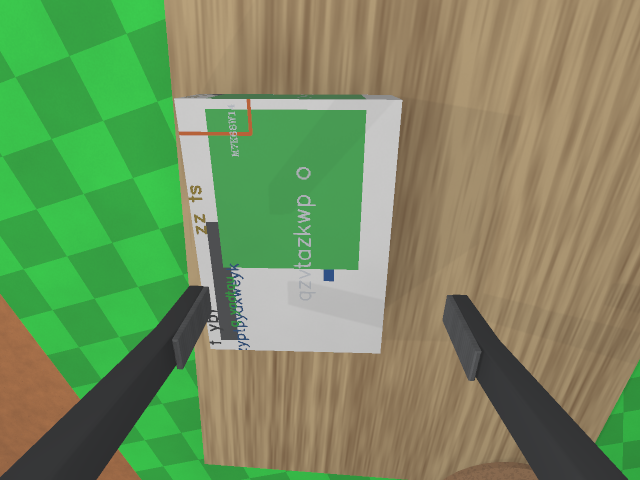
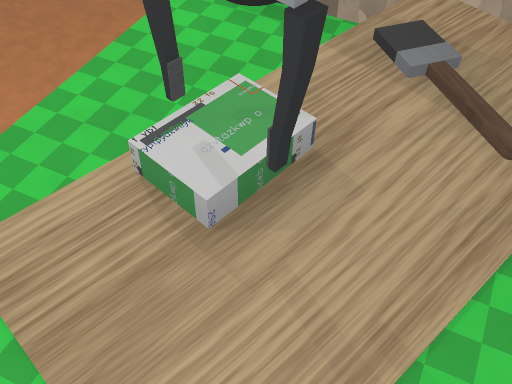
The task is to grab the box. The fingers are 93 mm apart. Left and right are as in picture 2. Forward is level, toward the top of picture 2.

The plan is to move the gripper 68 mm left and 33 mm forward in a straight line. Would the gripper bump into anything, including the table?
No.
